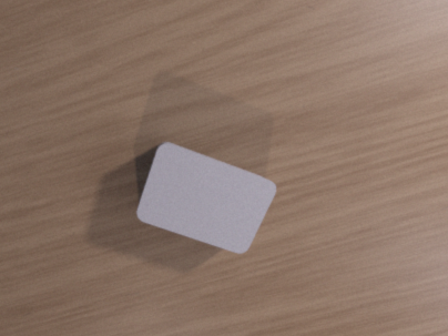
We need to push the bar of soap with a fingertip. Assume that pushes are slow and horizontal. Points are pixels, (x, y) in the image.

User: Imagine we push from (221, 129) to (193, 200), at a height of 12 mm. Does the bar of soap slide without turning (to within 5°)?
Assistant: No.
